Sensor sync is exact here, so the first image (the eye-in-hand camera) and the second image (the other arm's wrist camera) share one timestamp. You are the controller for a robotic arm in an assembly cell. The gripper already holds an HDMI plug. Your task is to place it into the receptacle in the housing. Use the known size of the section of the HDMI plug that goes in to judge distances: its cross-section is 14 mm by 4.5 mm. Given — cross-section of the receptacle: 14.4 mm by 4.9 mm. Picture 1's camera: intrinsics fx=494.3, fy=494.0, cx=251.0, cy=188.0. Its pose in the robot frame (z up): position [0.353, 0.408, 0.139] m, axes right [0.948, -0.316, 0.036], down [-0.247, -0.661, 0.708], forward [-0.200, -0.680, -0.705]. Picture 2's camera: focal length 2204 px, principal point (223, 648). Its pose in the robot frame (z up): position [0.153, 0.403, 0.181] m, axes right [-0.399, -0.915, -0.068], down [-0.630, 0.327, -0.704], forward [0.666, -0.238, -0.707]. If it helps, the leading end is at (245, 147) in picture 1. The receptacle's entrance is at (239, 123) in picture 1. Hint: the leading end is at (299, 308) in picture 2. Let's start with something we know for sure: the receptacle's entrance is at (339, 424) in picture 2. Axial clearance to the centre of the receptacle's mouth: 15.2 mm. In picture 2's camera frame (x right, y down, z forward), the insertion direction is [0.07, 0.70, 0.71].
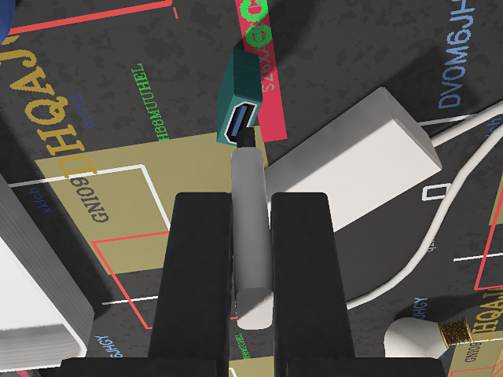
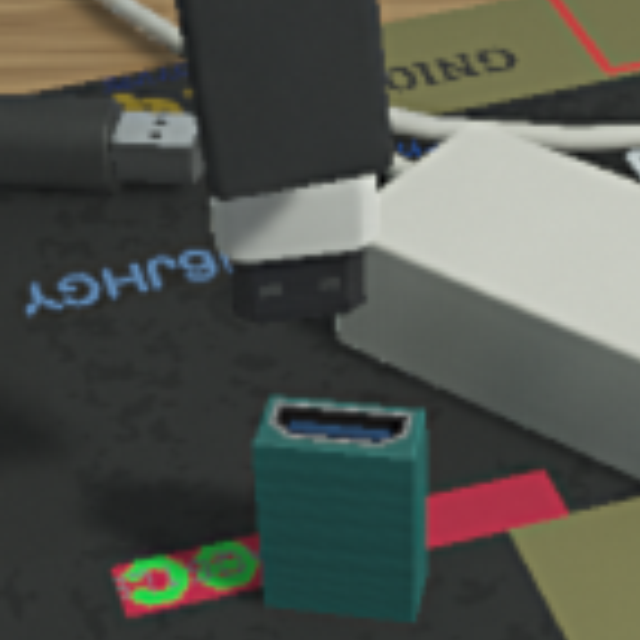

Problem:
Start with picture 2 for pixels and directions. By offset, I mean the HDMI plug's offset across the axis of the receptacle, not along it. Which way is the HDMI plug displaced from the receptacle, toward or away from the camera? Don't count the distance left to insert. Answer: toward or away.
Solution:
away
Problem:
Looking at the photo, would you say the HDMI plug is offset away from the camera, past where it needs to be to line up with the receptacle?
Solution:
Yes
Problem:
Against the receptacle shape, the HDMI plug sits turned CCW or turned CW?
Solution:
CCW
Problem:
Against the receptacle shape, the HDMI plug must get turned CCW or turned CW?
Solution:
CW
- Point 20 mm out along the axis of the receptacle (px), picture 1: (240, 170)
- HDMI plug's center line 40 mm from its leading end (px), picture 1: (252, 274)
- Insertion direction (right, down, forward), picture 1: [-0.04, -0.71, 0.71]
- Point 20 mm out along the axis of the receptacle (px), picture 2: (333, 275)
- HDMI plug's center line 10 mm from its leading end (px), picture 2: (295, 228)
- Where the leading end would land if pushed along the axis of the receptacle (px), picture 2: (305, 419)
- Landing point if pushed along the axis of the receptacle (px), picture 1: (243, 113)
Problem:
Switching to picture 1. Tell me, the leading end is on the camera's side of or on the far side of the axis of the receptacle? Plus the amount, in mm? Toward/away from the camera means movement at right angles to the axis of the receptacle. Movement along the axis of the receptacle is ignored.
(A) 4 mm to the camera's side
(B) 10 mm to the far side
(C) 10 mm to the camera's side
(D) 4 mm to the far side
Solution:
A
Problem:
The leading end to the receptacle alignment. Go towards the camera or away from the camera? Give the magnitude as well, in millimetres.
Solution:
Away, 4 mm
